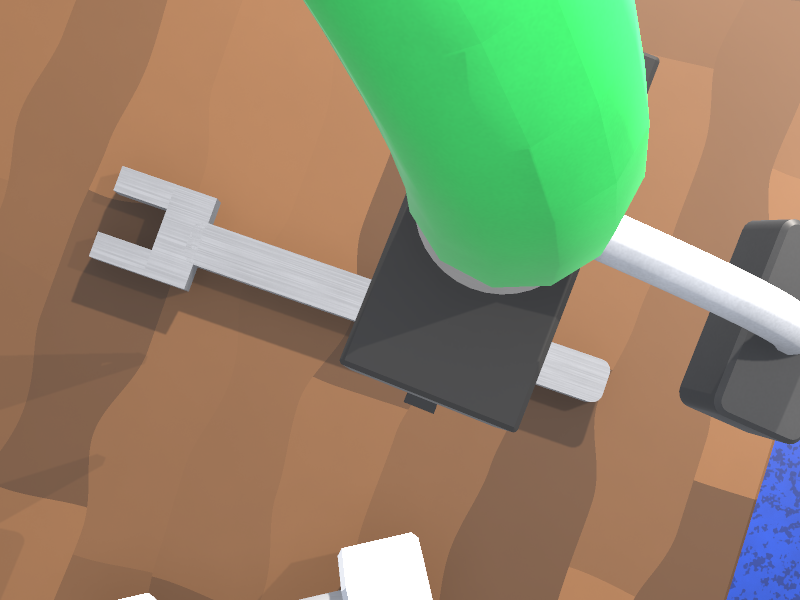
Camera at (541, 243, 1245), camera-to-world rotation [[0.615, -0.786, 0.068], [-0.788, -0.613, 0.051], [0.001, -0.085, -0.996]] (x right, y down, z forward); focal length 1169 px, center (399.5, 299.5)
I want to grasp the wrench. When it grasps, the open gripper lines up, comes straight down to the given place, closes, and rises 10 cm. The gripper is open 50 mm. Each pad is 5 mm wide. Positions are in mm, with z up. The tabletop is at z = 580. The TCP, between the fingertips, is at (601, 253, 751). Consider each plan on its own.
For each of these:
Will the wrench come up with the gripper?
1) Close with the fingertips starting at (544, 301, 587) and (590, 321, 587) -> Yes
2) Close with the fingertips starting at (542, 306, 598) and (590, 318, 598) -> No
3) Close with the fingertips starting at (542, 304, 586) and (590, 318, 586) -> Yes
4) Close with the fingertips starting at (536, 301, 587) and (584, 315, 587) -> Yes
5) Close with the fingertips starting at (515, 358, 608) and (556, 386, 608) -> No
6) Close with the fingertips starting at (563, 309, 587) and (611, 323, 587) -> No
